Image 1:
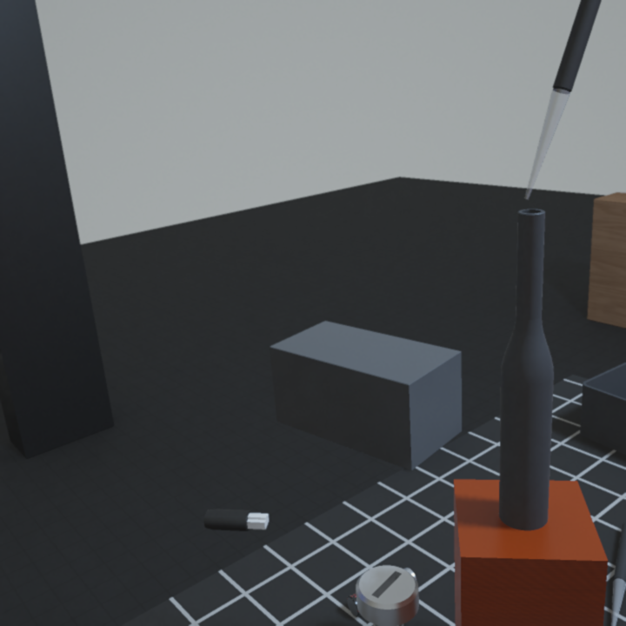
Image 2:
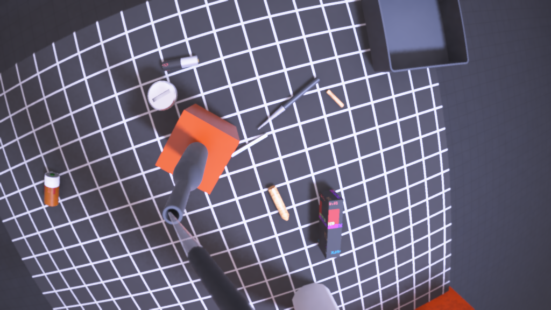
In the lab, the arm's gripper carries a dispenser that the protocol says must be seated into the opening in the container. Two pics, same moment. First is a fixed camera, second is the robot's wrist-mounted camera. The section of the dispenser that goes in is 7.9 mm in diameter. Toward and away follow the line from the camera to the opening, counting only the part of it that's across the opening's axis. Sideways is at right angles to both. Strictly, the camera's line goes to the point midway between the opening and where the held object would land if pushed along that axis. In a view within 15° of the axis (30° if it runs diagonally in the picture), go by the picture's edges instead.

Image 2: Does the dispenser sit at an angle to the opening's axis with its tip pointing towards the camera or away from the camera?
away
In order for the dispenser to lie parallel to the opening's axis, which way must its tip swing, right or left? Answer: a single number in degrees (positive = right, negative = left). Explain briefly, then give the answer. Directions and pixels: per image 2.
Tip at [169, 213]
50 mm back along its center line: [197, 256]
If it were straight, that would be at [150, 263]
The difference has a component of 41.8 px right
At about 2.51 px/mm, that's 41.8 / 2.51 = 16.7 mm
Its tail end leans asin(16.7 / 50) = 20° that way, so its tip points left
So: 20
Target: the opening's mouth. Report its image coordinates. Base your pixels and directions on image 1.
[531, 211]
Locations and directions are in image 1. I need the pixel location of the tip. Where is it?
[526, 199]
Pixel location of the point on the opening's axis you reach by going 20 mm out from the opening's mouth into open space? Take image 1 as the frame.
[532, 166]
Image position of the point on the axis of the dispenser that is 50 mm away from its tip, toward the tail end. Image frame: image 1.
[562, 88]
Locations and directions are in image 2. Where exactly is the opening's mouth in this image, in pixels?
[172, 215]
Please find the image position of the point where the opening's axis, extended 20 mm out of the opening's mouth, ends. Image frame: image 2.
[166, 231]
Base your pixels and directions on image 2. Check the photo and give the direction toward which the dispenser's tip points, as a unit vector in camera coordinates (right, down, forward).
[-0.52, -0.17, 0.84]
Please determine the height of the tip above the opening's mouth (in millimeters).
5.2 mm
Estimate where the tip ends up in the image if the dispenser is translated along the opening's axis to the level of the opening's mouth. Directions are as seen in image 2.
[171, 209]
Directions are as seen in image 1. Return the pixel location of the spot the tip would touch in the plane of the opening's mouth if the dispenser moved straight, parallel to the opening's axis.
[526, 210]
